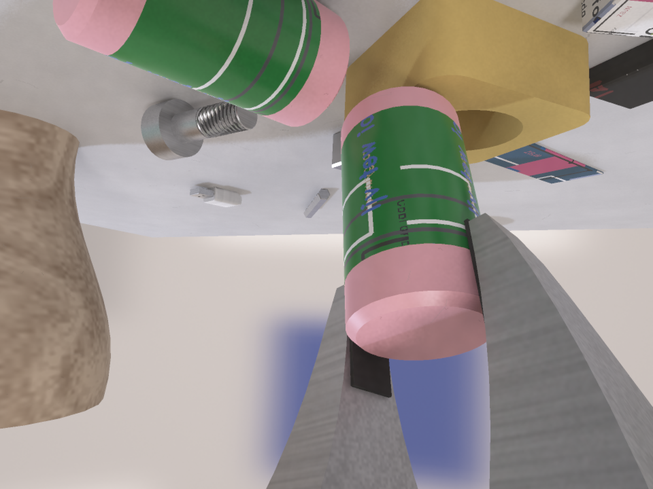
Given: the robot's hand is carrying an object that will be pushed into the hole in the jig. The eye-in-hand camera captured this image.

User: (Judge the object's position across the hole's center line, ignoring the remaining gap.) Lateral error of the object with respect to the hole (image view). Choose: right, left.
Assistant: Left
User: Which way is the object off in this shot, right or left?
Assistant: It's off to the left.
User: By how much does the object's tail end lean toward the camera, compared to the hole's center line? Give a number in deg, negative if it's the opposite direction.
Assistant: +26
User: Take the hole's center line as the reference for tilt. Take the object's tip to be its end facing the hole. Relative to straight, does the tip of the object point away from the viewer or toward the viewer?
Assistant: away
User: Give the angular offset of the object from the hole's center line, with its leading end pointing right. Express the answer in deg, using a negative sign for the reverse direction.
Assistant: -8
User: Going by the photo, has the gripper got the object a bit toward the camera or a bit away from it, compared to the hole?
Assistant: A bit toward the camera, 25.5 mm.
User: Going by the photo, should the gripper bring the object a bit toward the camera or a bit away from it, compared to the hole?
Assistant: A bit away from the camera, 25.5 mm.
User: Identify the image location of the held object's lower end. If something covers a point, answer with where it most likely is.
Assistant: [398, 129]
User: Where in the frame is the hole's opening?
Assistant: [462, 132]
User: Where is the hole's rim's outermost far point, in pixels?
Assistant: [459, 151]
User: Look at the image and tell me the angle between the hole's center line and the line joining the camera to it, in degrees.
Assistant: 70°
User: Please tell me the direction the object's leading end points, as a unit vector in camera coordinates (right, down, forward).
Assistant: [0.00, -0.83, 0.56]
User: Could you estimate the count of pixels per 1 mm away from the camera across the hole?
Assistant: 1.2
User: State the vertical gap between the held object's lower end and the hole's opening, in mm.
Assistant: 8.0 mm
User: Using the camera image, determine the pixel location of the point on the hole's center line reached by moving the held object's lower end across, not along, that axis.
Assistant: [462, 157]
